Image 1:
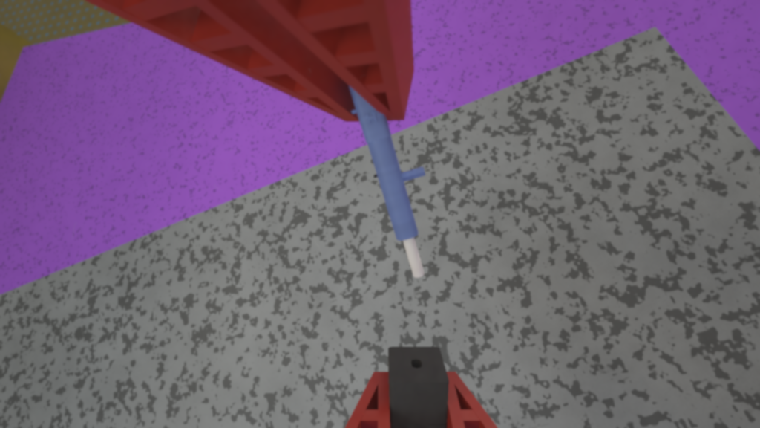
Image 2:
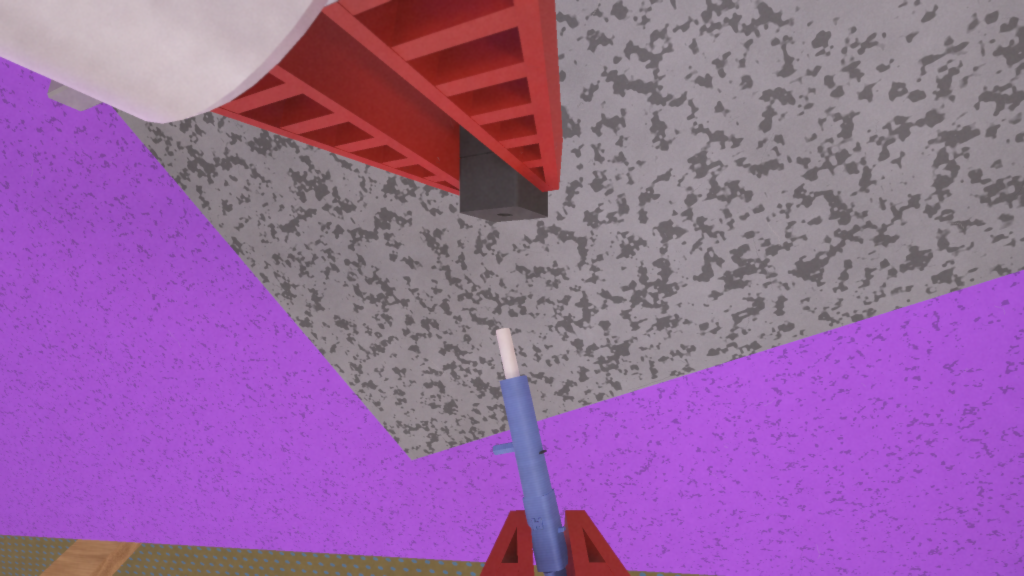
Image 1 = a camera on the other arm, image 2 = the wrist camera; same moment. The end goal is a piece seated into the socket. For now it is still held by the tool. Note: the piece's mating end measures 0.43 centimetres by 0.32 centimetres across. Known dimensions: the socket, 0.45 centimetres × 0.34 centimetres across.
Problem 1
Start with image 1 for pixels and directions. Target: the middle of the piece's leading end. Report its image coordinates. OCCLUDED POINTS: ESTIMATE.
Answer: (418, 274)
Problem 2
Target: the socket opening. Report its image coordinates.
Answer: (416, 363)
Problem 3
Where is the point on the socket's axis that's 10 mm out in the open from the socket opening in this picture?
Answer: (417, 334)
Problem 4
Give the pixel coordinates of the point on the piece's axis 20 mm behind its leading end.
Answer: (400, 211)
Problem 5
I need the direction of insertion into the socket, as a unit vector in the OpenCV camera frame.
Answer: [0.00, 0.98, 0.19]
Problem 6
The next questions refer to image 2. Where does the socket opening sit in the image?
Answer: (505, 215)
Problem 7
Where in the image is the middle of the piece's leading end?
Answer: (502, 329)
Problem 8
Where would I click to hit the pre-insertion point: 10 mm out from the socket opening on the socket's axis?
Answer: (505, 252)
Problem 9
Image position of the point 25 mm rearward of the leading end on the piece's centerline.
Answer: (523, 427)
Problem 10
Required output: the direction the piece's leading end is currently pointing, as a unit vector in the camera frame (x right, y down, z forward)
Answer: [-0.21, -0.95, 0.22]
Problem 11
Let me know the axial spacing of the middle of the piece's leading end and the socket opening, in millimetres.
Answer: 30
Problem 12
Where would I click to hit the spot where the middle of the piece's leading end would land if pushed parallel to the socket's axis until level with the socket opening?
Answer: (502, 214)
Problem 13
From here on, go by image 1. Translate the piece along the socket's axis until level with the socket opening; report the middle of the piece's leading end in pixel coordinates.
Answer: (416, 366)
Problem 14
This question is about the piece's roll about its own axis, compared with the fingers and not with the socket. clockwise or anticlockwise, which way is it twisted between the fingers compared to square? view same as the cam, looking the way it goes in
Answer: anticlockwise
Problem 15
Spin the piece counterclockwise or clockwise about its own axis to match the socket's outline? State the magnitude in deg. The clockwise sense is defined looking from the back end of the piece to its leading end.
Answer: Can't tell exactly from this view: probably between 19.0 degrees clockwise and 10.0 degrees counterclockwise. I'd look again from closer, or from another side.
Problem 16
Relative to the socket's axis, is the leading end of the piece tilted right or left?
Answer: right
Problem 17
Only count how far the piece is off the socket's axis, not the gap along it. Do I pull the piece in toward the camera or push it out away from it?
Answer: Push it out away from the camera, 1 mm.
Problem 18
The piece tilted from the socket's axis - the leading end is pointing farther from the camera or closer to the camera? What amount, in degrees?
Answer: 6.6 degrees farther
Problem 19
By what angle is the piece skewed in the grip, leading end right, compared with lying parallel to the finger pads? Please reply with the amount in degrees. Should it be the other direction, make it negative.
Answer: 12.5
